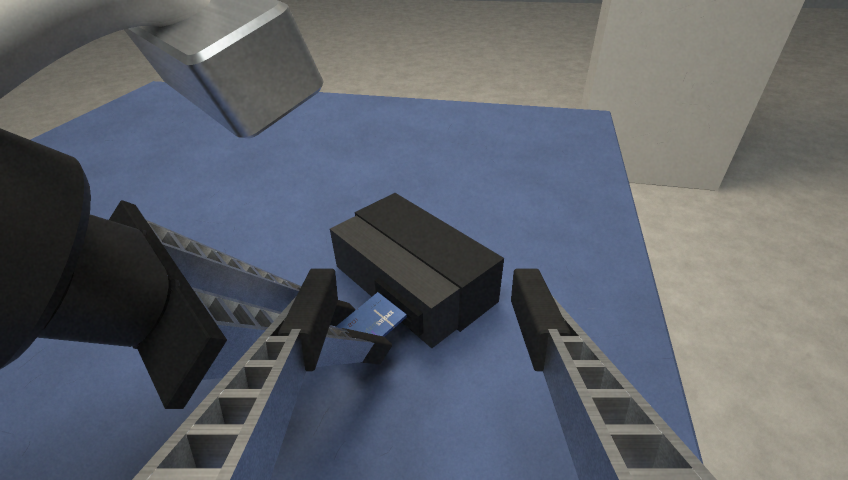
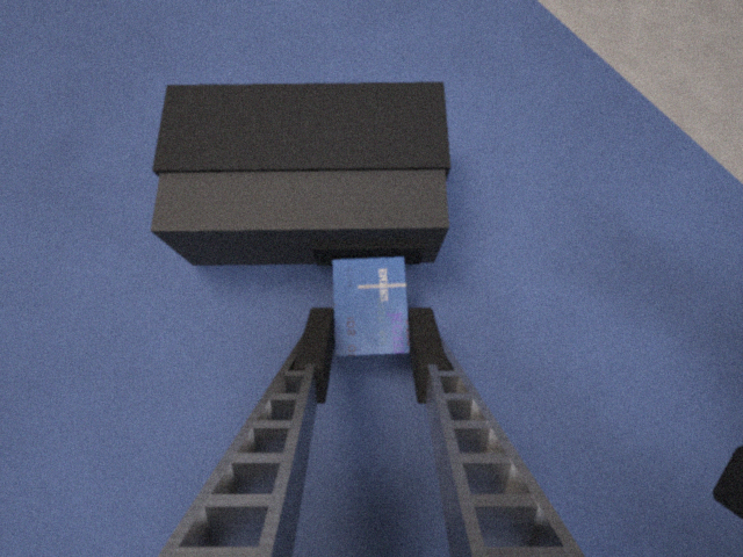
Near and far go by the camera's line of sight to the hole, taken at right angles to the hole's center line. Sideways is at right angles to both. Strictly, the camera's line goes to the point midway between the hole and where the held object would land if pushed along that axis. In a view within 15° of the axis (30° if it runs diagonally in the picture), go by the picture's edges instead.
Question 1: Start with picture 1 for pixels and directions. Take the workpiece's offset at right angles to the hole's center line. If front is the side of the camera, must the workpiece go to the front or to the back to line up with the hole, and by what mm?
To the back, 4 mm.
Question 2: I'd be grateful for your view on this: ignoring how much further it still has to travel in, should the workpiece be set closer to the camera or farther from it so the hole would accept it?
farther
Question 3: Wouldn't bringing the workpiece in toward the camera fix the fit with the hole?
No
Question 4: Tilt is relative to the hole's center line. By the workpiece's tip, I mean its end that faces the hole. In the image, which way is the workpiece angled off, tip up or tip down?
Tip up
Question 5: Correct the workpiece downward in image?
Yes
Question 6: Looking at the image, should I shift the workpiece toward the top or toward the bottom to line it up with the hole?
Shift it toward the bottom of the image.
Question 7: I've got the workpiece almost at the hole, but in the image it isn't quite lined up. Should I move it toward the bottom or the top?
bottom
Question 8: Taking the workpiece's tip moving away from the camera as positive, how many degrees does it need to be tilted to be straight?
6°
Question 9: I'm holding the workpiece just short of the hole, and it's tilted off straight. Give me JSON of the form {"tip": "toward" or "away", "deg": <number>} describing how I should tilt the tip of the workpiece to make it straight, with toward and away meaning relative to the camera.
{"tip": "away", "deg": 6}
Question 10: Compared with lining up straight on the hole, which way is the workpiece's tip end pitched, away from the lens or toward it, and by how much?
Toward the lens, 6°
